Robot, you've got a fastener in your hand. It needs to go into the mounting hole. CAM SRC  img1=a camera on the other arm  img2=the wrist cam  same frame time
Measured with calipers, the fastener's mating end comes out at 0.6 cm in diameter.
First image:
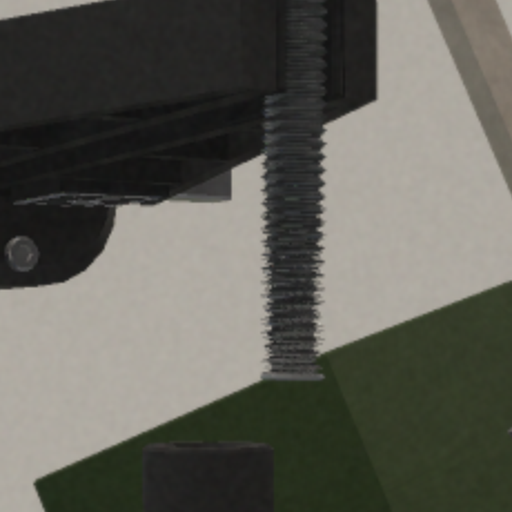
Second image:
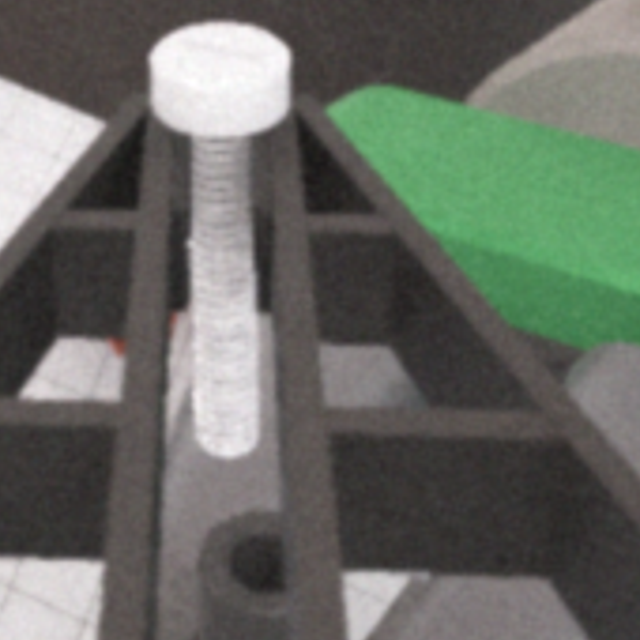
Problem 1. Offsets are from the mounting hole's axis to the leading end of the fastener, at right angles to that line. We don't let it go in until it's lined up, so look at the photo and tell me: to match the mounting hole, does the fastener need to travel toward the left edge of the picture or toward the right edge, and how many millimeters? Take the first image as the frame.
Toward the left edge, 8 mm

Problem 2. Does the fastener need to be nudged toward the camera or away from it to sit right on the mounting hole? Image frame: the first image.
Away from it

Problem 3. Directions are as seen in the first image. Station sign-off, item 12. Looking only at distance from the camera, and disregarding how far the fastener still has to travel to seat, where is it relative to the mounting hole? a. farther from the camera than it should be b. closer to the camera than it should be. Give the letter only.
b
